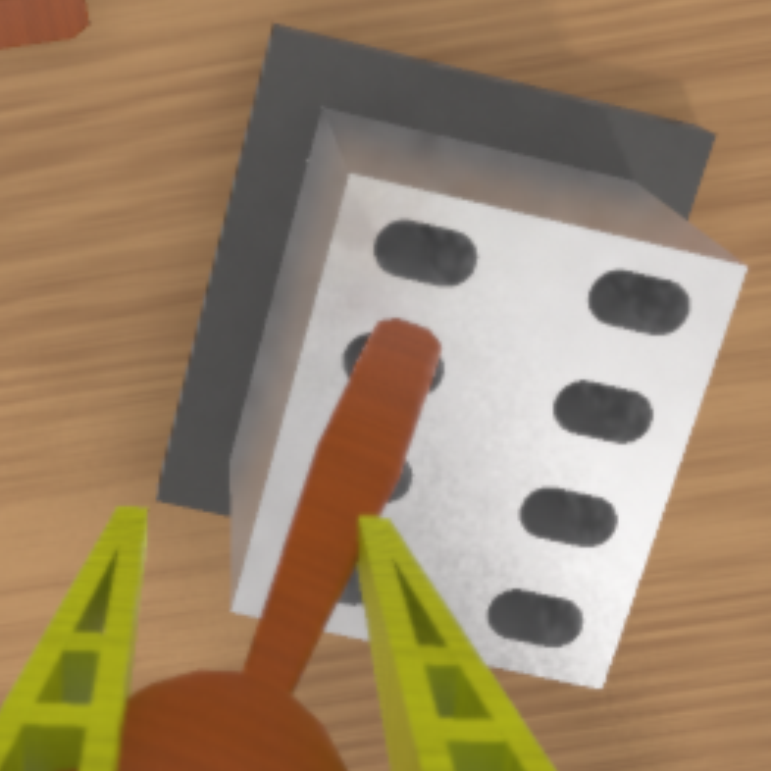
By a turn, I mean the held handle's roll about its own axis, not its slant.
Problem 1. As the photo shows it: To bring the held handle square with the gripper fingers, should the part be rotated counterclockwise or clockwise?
counterclockwise

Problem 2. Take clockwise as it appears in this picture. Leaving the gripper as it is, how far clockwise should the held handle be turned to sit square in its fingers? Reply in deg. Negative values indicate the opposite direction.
-10.7
